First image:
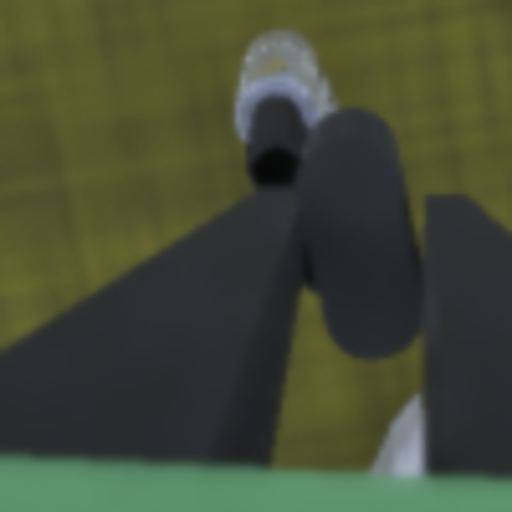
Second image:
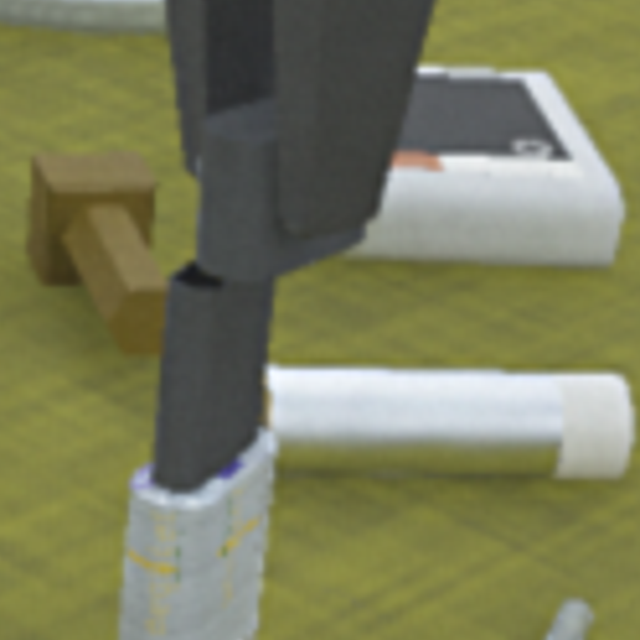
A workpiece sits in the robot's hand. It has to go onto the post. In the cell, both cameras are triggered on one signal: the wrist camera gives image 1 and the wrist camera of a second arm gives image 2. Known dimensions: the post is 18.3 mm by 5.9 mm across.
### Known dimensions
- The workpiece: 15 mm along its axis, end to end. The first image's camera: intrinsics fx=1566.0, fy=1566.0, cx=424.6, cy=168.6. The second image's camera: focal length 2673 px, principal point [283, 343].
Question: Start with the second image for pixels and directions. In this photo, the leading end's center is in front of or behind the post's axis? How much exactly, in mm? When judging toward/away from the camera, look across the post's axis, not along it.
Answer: 4.1 mm in front
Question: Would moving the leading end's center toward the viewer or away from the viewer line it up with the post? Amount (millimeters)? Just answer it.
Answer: 4.1 mm away
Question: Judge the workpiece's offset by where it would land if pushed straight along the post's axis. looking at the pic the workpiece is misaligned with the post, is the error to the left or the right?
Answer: to the right
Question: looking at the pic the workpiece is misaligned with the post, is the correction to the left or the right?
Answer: to the left
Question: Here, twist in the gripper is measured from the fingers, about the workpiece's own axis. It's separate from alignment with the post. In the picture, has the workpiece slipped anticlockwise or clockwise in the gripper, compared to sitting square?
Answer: anticlockwise
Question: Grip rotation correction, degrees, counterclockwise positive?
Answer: -14.3°
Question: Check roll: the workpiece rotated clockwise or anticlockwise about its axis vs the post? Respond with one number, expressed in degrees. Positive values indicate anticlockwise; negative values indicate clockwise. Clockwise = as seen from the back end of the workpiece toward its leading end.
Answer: -12.4
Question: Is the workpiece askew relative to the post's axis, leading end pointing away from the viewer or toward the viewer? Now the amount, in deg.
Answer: 2.9 degrees toward
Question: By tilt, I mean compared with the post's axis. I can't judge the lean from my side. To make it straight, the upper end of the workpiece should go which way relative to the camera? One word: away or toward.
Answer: toward
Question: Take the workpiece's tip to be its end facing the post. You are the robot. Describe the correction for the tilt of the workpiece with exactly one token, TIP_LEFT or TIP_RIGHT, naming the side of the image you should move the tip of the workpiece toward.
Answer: TIP_LEFT
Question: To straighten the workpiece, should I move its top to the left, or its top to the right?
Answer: Top to the right
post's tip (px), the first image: [298, 216]
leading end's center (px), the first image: [364, 210]
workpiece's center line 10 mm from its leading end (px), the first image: [361, 237]
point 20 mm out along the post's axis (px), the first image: [298, 274]
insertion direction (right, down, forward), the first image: [-0.08, -0.24, 0.97]
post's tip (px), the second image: [225, 260]
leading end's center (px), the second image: [281, 250]
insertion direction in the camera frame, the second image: [-0.10, 0.90, 0.43]
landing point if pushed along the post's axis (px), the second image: [278, 282]
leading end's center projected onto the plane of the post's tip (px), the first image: [362, 201]
